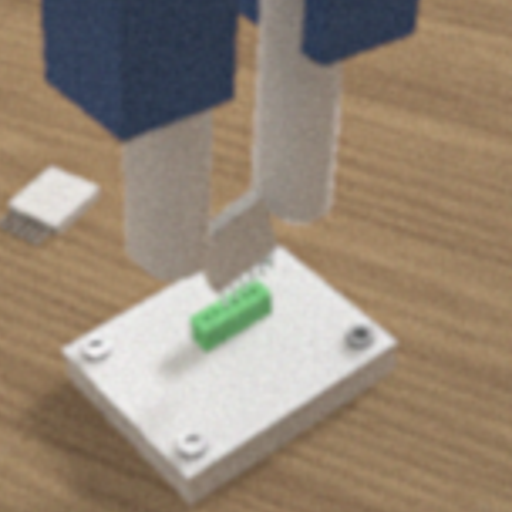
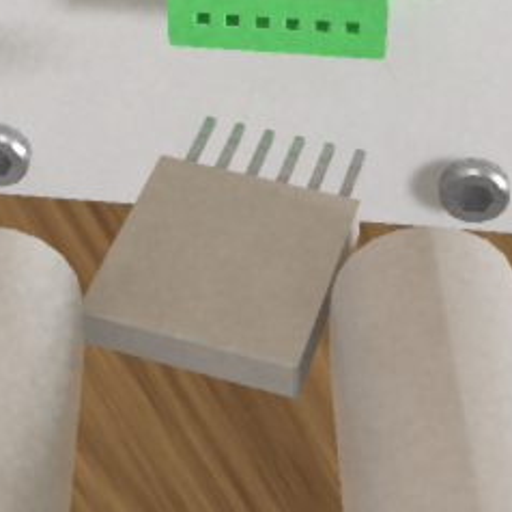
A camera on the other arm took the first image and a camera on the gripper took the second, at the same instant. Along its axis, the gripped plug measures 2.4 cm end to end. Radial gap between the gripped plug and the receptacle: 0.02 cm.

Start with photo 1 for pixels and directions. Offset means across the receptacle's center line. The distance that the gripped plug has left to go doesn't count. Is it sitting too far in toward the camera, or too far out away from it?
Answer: Too far in toward the camera
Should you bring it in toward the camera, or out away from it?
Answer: Out away from it
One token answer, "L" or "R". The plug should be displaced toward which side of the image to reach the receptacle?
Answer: L
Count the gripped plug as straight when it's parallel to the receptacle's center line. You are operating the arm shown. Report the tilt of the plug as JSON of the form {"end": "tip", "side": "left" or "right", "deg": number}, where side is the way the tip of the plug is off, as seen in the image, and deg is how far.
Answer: {"end": "tip", "side": "right", "deg": 9}
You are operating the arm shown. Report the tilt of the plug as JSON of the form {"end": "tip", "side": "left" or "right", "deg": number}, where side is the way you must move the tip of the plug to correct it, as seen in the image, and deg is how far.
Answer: {"end": "tip", "side": "left", "deg": 9}
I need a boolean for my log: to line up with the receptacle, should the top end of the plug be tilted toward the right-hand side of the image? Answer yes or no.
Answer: yes
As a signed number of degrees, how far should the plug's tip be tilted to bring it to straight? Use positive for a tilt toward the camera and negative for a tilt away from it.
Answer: +9°
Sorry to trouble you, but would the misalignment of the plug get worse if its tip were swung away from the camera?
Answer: Yes
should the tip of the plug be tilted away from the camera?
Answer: no
